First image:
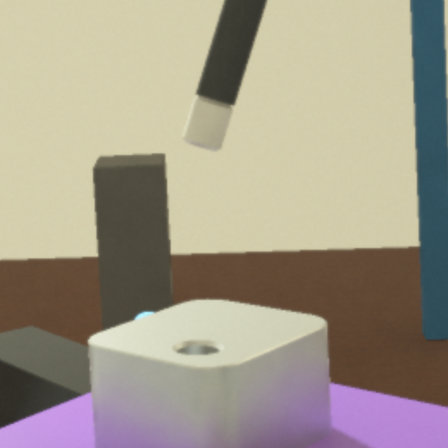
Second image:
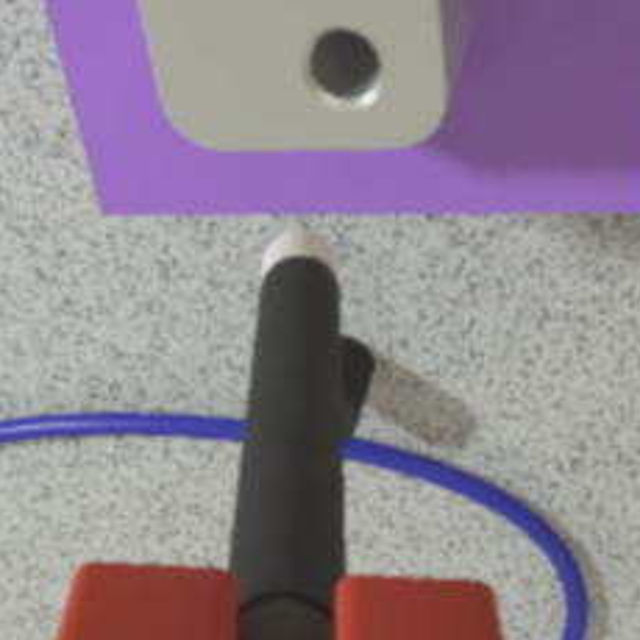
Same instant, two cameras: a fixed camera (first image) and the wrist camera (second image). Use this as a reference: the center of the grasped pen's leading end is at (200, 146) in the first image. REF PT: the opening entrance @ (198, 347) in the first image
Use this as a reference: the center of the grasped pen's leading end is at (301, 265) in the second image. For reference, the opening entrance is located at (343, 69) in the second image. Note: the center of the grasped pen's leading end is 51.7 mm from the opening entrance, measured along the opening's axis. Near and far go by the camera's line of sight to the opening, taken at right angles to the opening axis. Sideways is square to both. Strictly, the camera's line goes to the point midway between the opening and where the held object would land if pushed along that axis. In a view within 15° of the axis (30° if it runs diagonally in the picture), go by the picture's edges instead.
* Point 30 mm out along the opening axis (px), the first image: (191, 230)
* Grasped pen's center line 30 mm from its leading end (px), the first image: (236, 29)
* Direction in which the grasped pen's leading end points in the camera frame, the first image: [-0.28, 0.96, 0.09]
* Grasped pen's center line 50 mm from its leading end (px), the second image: (294, 414)
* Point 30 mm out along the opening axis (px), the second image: (300, 171)
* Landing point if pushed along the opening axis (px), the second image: (375, 74)
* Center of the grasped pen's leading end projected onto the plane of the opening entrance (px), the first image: (211, 351)
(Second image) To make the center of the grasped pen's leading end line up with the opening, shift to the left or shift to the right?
Left
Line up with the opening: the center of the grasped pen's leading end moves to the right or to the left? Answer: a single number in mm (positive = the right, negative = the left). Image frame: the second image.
-5
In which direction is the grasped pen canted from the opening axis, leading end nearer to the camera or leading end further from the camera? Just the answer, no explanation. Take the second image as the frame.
Further
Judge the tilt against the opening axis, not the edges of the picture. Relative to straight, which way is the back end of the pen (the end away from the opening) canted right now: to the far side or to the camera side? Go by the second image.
Camera side
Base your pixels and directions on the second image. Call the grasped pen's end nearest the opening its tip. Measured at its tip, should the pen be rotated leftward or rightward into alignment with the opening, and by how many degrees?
Rightward, 5°
